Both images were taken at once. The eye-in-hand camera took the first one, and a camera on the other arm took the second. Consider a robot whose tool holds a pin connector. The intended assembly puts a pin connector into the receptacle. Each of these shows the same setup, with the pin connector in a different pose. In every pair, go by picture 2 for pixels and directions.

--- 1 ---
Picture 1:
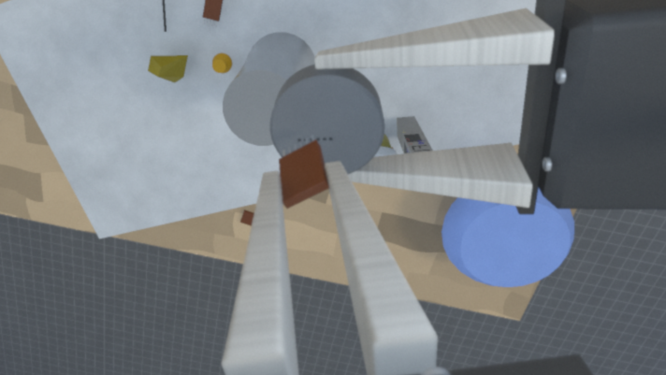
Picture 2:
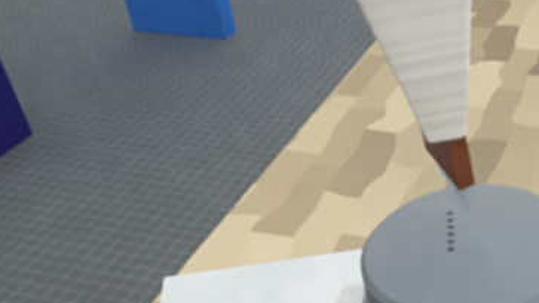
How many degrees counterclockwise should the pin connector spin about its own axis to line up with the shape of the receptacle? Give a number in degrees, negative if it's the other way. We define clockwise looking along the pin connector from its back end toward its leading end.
-24
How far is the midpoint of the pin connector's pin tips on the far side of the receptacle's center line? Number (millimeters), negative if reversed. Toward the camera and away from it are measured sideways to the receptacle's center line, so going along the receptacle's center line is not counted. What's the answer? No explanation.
6.1
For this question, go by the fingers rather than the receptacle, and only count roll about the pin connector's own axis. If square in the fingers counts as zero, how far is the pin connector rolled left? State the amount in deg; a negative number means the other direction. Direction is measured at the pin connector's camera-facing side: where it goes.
-22
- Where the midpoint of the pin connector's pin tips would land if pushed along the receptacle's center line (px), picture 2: (457, 212)

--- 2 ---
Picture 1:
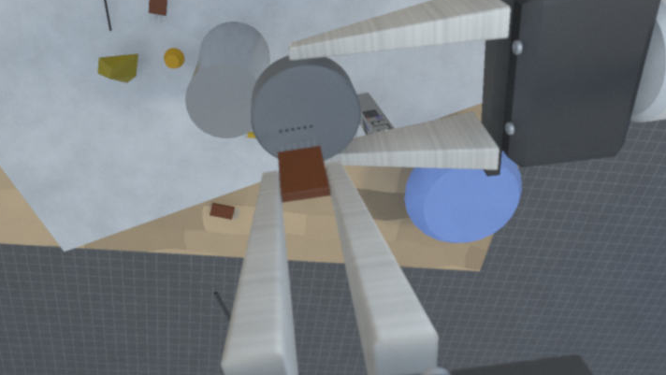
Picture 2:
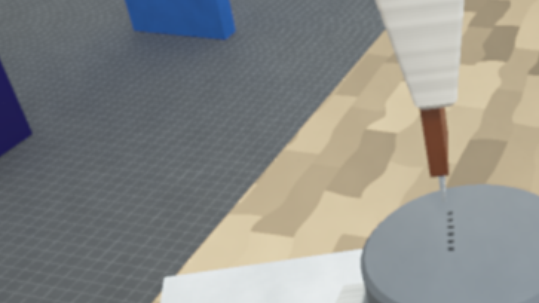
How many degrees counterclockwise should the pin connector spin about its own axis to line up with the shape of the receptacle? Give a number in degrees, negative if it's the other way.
0
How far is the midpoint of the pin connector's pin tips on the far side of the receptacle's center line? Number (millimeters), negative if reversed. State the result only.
0.0
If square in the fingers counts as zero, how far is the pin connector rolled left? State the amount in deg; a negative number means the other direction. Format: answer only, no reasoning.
0
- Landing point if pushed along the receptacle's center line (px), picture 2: (450, 230)
